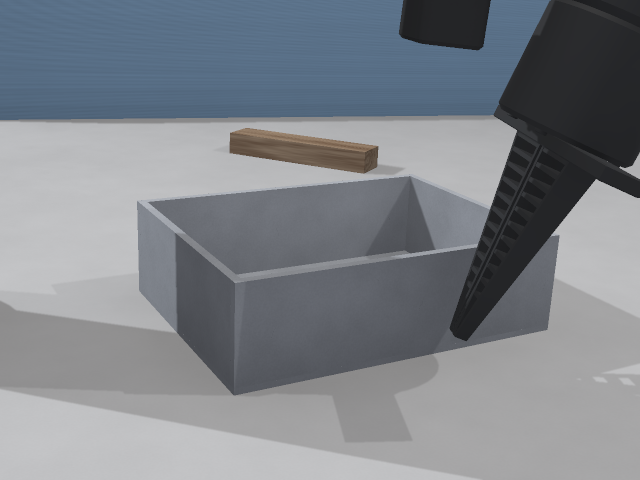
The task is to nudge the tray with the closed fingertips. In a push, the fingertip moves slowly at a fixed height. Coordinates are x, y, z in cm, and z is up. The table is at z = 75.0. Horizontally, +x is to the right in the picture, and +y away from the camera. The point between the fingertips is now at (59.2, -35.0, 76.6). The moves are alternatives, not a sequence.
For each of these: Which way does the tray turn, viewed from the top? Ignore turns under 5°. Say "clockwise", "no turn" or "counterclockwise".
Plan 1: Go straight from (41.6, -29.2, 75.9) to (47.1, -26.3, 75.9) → clockwise
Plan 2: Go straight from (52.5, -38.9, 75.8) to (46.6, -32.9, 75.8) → clockwise
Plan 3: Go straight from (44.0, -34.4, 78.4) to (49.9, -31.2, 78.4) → no turn
